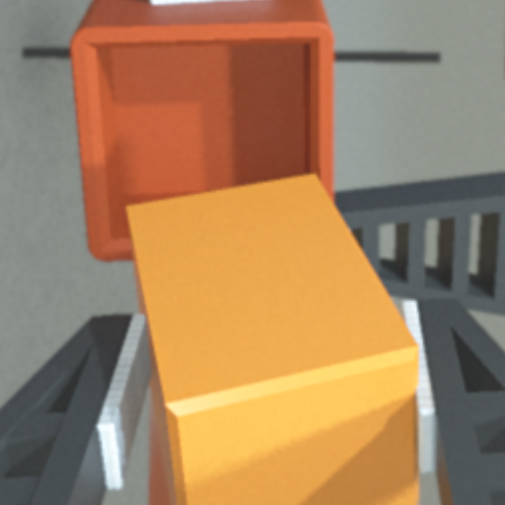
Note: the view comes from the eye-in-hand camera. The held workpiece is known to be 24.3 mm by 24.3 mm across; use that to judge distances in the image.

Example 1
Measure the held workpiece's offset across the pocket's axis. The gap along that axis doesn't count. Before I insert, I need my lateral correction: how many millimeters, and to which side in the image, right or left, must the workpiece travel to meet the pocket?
3.4 mm, left
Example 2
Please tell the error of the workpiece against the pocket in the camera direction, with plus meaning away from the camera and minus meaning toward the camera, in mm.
+8.9 mm
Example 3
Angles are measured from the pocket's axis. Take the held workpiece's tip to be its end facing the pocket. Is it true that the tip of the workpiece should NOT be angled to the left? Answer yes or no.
yes
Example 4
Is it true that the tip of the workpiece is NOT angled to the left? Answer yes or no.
no
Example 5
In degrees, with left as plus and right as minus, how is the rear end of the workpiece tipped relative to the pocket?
-11°
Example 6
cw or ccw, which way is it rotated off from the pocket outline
ccw
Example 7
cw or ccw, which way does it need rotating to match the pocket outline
cw
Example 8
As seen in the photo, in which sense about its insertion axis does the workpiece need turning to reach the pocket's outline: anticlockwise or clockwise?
clockwise
